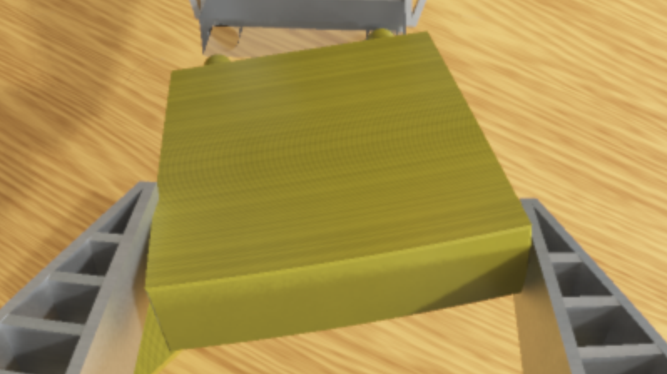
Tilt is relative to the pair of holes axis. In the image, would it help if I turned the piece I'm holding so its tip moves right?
Yes
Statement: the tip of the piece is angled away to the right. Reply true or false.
false
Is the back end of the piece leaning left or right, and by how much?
Right, 9°
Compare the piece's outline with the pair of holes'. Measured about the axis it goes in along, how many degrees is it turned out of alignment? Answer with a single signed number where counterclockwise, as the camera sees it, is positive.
+6 degrees
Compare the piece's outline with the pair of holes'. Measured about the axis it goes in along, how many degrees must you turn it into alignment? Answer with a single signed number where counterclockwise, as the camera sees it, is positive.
-6 degrees
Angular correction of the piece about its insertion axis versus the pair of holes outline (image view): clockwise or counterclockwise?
clockwise
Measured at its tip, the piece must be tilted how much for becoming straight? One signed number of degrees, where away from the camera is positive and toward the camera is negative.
-9°
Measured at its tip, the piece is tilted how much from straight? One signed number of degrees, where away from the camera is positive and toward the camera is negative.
+9°
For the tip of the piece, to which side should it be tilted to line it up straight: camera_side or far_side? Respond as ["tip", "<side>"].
["tip", "camera_side"]
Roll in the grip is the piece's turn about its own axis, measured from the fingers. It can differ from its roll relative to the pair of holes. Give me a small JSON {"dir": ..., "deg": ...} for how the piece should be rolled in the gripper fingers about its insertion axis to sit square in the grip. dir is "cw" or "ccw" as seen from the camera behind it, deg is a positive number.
{"dir": "cw", "deg": 8}
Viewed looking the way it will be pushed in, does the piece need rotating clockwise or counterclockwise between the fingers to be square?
clockwise
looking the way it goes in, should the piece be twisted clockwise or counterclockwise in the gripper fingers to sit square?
clockwise
